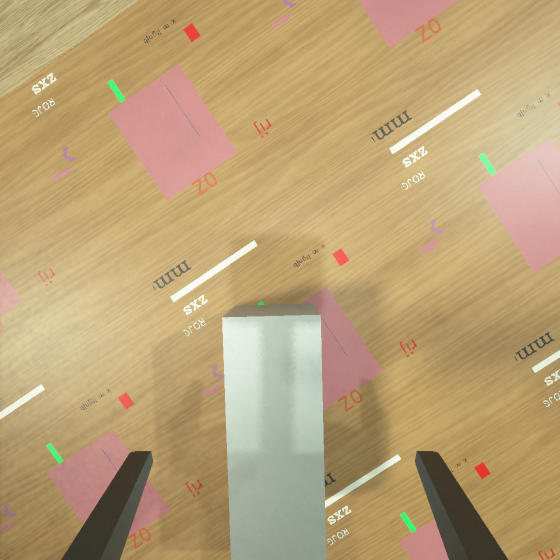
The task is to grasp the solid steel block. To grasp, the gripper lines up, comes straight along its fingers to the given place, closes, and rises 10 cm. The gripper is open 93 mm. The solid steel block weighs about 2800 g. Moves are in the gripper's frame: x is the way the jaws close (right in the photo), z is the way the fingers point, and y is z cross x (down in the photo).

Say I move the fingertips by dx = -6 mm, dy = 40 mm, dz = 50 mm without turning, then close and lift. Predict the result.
The fingers miss it, and close on air.

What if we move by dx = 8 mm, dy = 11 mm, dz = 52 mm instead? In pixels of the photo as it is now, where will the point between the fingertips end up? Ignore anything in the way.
(299, 385)

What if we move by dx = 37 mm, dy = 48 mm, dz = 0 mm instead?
(376, 544)

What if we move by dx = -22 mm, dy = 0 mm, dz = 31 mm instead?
(232, 396)

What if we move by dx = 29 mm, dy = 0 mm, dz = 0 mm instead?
(367, 457)
